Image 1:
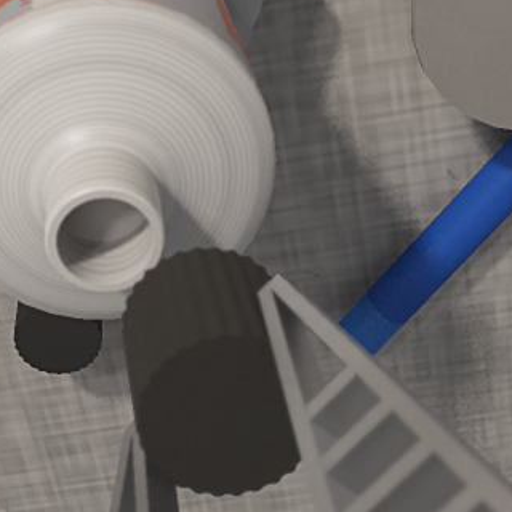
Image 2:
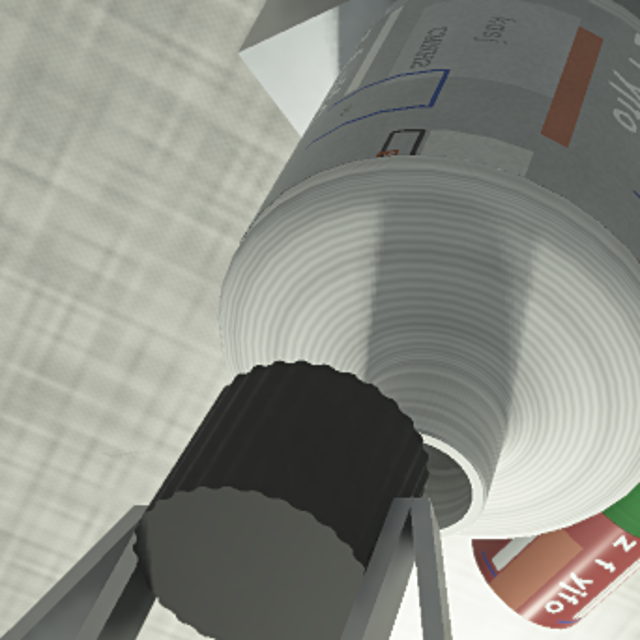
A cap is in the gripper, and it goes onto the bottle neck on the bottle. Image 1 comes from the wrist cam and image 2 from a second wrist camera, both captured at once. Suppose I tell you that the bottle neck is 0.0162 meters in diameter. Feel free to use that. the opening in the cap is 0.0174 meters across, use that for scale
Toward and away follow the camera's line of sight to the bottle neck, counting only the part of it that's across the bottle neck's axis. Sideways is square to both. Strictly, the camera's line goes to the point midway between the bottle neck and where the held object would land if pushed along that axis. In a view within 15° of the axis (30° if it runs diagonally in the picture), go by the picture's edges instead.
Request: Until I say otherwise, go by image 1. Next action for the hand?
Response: Swing the cap's back end 3° left, pivoting on its leading end. Shift the cap 1.2 cm left and 0.7 cm toward the camera. Then push it straight on.
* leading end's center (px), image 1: (203, 321)
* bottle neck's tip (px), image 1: (105, 241)
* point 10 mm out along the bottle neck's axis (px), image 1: (107, 283)
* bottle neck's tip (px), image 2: (410, 486)
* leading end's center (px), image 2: (322, 447)
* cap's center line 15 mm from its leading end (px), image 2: (268, 548)
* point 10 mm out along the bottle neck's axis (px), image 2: (388, 548)
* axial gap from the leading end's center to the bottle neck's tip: 1.0 cm
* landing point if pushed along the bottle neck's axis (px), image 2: (347, 389)
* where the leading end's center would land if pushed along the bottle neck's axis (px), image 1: (195, 278)
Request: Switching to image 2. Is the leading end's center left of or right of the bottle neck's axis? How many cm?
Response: left, 0.9 cm
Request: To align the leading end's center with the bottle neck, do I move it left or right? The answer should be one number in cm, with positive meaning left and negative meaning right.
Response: -0.9
